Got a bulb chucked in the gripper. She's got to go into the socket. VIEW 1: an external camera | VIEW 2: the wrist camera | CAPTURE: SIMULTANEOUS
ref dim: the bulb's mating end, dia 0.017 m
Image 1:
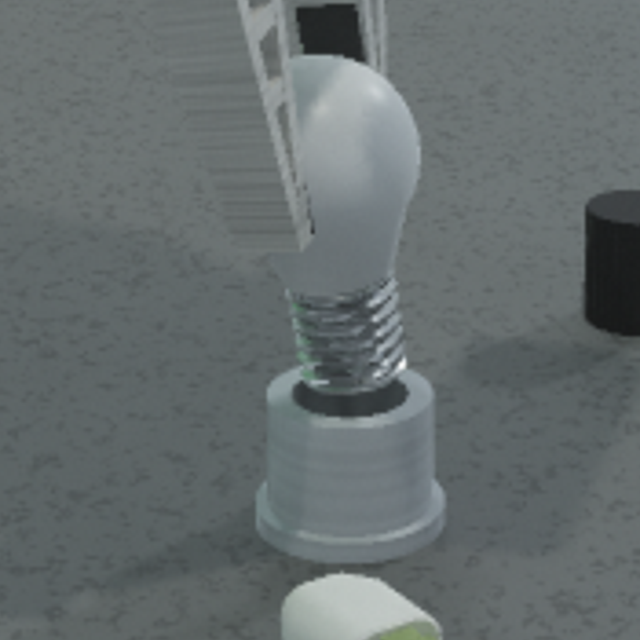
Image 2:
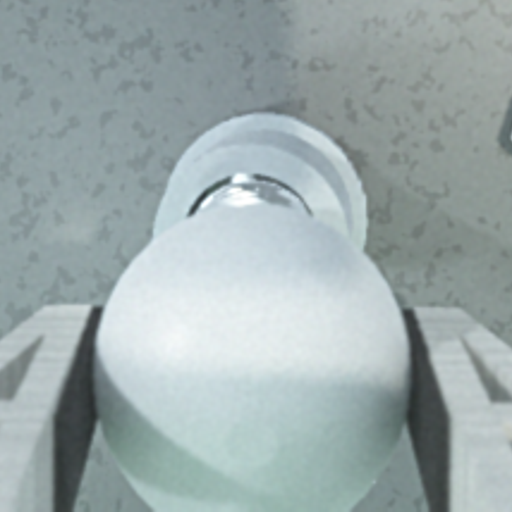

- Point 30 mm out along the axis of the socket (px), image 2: [218, 303]
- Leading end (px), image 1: [354, 370]
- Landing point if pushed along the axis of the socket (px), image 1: [354, 395]
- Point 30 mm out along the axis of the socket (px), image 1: [349, 210]
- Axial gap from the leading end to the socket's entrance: 4 mm
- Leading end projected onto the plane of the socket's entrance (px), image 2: [256, 236]
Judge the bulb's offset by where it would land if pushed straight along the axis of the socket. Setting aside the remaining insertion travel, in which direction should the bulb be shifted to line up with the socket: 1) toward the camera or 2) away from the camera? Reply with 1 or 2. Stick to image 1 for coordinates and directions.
2
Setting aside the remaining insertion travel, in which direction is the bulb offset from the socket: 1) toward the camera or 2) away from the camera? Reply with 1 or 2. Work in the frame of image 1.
1
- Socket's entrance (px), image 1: [349, 393]
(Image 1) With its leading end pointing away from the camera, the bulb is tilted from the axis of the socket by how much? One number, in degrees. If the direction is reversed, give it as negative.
4
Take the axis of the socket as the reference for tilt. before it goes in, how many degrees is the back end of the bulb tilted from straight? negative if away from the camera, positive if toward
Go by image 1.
+4°
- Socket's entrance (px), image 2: [250, 244]
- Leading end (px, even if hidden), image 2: [252, 243]
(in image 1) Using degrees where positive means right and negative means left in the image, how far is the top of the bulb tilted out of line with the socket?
-8°
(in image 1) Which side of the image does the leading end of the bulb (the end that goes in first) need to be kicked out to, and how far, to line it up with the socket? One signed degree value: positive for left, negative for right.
8°
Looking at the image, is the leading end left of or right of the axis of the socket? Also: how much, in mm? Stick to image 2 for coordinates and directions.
Right, 1 mm
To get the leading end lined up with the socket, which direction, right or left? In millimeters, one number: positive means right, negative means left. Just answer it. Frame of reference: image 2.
-1
